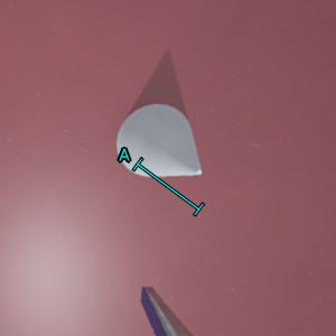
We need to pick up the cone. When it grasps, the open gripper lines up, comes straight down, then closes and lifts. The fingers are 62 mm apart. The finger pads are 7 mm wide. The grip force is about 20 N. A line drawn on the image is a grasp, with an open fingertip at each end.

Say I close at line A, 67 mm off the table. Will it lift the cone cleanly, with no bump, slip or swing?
No.
